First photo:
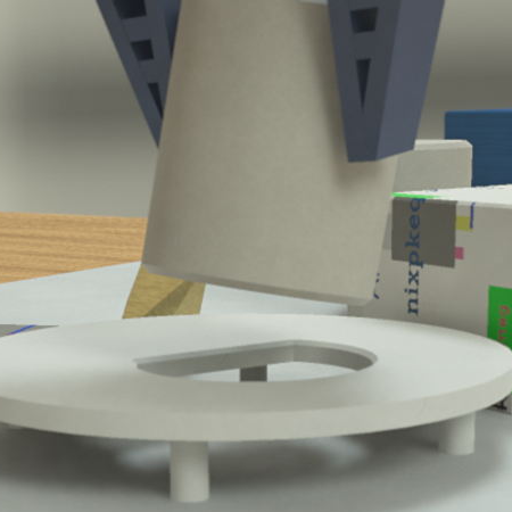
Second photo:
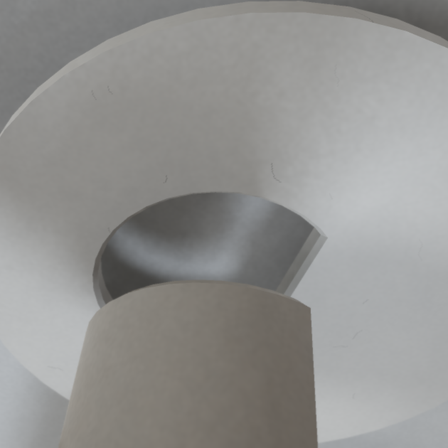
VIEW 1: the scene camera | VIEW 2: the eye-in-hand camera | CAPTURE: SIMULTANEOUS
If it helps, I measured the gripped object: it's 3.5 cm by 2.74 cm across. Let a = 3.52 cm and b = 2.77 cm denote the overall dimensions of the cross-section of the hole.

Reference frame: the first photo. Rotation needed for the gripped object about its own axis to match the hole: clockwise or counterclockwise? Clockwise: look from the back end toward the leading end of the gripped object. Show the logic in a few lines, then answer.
Across its leading end, its midline runs from (190, 276) to (321, 300)
Matched to the hole, that would run from (208, 278) to (302, 298)
So it's rolled about 17° counterclockwise
So: Clockwise
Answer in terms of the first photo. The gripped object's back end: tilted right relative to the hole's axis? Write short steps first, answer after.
Leading end at (253, 287)
30 mm back along its center line: (287, 82)
If it were straight, that would be at (252, 79)
The difference has a component of 35.9 px right
At about 6.98 px/mm, that's 35.9 / 6.98 = 5.1 mm
Its back end leans asin(5.1 / 30) = 10° that way, so its leading end points left
So: Yes
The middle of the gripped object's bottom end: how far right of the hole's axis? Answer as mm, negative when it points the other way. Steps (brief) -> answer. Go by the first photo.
Leading end at (253, 287), hole at (253, 358)
Gap along the axis ≈ 10.6 mm
Pushed straight in, it lands at (253, 358)
Its miss has a component of 0.1 px right
Scale that way ≈ 6.71 px/mm
Offset = 0.1 / 6.71 = 0.0 mm
So: 0.0
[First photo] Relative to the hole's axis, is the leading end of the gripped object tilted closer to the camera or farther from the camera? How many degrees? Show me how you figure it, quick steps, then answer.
If it were straight, the gripped object would be seen about 83° from end-on
It's seen about 88° from end-on
Its back end leans 88 - 83 = 5° farther from the camera, so its leading end points closer to the camera
So: Closer, 5°
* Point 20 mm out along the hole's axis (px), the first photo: (252, 224)
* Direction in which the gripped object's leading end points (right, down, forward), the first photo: [-0.15, 0.98, 0.15]
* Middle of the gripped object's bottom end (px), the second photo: (217, 349)
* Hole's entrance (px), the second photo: (216, 289)
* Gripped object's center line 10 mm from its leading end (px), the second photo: (211, 425)
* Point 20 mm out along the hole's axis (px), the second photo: (218, 414)
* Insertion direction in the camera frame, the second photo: [0.05, -0.58, 0.81]
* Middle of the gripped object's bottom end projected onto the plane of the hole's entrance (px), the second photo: (215, 289)
